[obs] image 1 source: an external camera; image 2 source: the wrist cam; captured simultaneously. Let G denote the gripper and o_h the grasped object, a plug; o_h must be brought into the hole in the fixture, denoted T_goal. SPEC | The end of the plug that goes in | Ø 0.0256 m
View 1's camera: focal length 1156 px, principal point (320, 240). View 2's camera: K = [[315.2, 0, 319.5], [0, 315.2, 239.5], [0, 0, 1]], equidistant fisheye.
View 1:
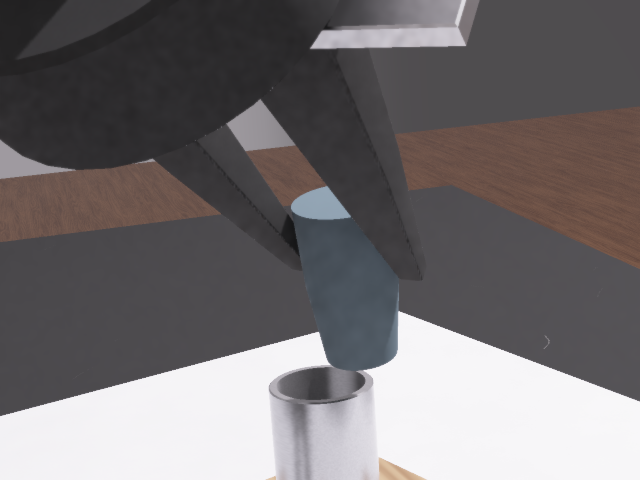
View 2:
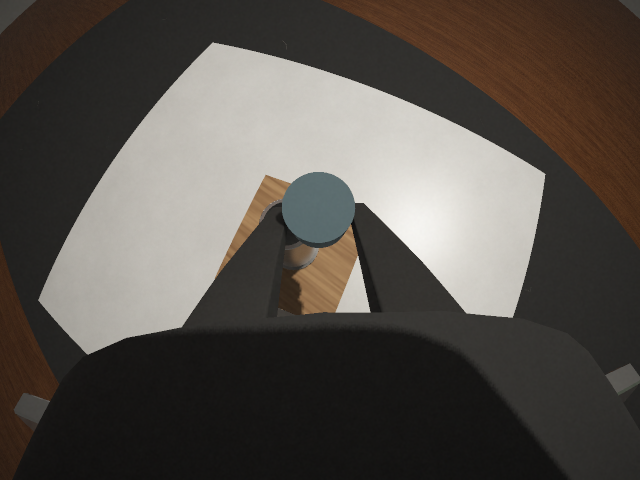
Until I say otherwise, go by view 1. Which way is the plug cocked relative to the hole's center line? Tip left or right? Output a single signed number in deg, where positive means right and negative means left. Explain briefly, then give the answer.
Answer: Tip at (362, 353)
30 mm back along its center line: (349, 254)
If it were straight, that would be at (355, 249)
The difference has a component of 7.0 px left
At about 3.69 px/mm, that's 7.0 / 3.69 = 1.9 mm
Its back end leans asin(1.9 / 30) = 4° that way, so its tip points right
Final answer: 4

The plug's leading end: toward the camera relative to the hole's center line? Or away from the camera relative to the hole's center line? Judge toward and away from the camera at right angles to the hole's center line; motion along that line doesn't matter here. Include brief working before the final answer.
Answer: View 1: tip at (362, 353), hole at (320, 383)
View 2: tip at (319, 228), hole at (285, 223)
Let g be the gap along the axis, d the offset away from view 1's camera, and s the offset to the right in view 1
s ≈ 12.4 mm
In view 1 it looks 7.3 mm out along the axis: 0.93 g + 0.36 d - 0.01 s = 7.3
In view 2 it looks -8.5 mm out along the axis: 0.36 g + 0.92 d + 0.16 s = -8.5
Solving: g = 14.6 mm, d = -17.1 mm
Final answer: toward

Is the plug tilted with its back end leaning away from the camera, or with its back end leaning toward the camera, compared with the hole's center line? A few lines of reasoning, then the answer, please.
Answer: If it were straight, the plug would be seen about 70° from end-on
It's seen about 63° from end-on
Its back end leans 70 - 63 = 7° toward the camera, so its tip points away from the camera
Final answer: toward
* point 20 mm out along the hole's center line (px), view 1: (316, 318)
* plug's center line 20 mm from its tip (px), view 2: (319, 220)
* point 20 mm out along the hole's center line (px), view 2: (280, 209)
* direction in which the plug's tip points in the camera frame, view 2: [0.01, 0.14, 0.99]
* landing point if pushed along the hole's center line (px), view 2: (320, 236)
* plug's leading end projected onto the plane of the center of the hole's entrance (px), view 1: (365, 401)
